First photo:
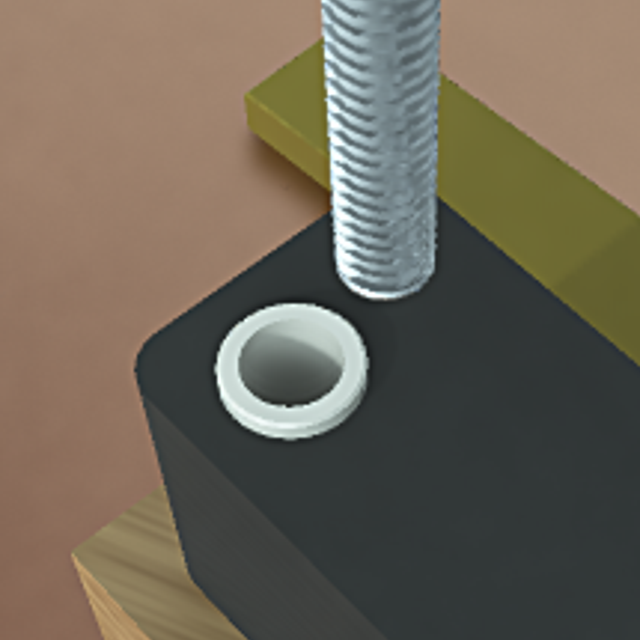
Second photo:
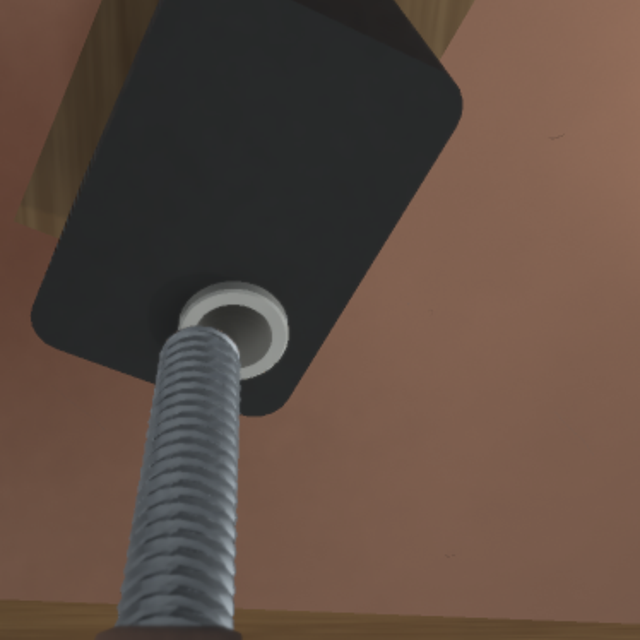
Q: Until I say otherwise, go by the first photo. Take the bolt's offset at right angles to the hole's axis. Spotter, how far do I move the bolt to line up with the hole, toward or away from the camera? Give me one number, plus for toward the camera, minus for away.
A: -1.2 mm
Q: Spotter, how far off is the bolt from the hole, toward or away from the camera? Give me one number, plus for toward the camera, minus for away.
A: +1.2 mm
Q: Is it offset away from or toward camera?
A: Toward
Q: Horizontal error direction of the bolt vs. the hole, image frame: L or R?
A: R
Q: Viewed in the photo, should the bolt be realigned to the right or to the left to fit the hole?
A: Left
